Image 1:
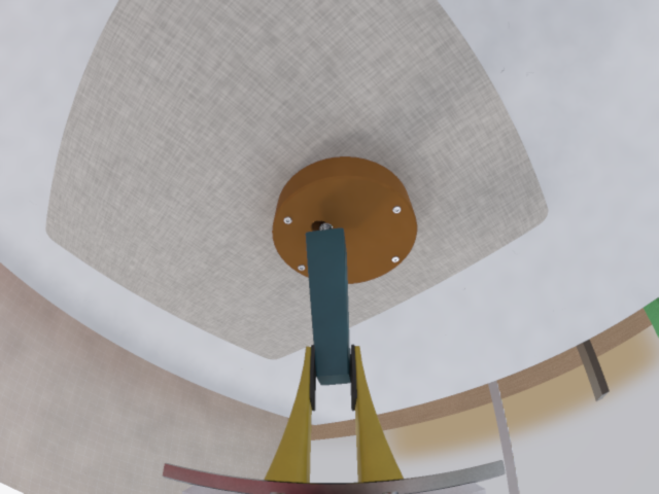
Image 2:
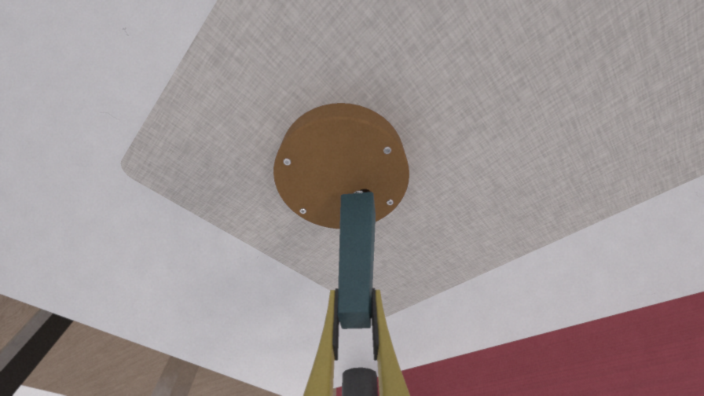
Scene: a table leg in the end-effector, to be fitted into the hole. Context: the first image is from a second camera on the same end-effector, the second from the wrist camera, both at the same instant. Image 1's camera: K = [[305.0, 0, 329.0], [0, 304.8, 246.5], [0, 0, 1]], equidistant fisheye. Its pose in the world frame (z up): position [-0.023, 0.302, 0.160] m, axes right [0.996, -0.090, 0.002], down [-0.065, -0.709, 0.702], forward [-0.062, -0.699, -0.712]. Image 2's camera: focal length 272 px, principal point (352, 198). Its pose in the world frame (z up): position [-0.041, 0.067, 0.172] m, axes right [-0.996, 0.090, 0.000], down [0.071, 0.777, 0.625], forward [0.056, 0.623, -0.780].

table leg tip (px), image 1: (325, 227)
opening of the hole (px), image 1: (319, 227)
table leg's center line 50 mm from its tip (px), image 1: (329, 298)
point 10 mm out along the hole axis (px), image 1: (319, 238)
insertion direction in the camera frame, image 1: [0.00, -0.70, 0.71]
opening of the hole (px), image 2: (364, 194)
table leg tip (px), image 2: (359, 194)
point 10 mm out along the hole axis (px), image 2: (365, 204)
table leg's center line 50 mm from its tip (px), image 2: (357, 248)
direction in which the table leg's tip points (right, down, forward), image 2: [0.04, -0.59, 0.80]
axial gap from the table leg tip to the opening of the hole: 0.4 mm
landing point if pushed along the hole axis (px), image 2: (359, 194)
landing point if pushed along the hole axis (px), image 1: (325, 227)
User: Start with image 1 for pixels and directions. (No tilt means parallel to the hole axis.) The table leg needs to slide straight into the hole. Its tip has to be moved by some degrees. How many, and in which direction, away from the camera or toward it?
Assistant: 2 degrees, away from the camera.
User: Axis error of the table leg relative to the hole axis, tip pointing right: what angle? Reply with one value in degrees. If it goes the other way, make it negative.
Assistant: -2
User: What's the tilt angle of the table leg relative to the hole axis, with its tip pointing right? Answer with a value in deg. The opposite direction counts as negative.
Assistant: -2
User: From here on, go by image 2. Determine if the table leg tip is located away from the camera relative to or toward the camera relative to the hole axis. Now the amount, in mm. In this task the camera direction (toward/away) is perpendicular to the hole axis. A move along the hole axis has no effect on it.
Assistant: toward, 0.4 mm
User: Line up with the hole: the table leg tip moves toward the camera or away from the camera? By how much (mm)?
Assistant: away, 0.4 mm
